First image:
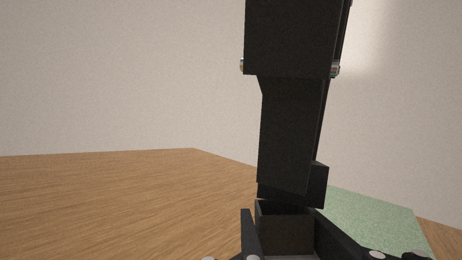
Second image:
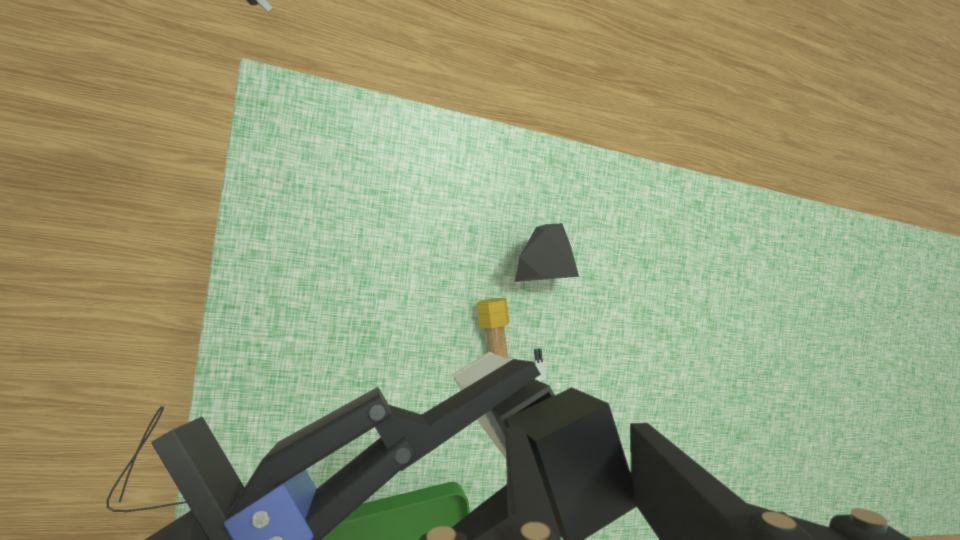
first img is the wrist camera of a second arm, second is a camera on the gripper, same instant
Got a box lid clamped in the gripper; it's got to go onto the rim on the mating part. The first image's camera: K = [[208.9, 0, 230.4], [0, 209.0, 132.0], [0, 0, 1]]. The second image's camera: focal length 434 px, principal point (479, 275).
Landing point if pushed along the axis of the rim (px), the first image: (286, 206)
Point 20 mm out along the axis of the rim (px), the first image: (282, 169)
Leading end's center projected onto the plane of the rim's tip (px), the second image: (548, 442)
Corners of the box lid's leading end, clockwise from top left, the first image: (257, 185), (311, 195), (323, 209), (256, 197)
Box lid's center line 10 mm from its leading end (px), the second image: (571, 460)

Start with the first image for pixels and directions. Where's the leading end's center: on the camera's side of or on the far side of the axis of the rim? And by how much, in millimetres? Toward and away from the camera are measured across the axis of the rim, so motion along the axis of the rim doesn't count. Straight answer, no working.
0.6 mm to the far side
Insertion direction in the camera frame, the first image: [0.01, 0.99, 0.11]
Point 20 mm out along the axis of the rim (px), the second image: (568, 455)

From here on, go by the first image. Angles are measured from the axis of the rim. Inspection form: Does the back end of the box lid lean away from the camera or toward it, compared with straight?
The back end leans 7° away from the camera.

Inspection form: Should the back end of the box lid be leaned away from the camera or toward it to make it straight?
The back end should be leaned 7° toward the camera.
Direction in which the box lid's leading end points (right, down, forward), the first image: [-0.13, 0.99, 0.01]

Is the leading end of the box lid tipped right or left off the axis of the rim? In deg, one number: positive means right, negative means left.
-7

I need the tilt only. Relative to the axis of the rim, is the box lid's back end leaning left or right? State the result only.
Right
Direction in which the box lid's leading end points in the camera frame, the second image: [-0.32, 0.02, 0.95]

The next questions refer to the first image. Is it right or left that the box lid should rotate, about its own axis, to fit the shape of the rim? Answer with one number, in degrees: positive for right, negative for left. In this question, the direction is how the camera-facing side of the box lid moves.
9

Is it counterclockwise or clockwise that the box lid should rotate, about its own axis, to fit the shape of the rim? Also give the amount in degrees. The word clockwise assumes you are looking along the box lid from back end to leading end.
9° counterclockwise
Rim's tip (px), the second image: (545, 436)
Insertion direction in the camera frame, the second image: [-0.17, 0.10, 0.98]
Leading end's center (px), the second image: (554, 447)
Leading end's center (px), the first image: (286, 196)
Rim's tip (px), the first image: (282, 206)

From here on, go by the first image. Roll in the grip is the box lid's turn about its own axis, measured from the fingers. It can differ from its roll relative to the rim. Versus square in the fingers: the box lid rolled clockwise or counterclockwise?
Counterclockwise

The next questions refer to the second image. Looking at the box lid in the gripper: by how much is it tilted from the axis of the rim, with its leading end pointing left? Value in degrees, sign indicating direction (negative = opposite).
9

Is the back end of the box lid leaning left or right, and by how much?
Right, 9°
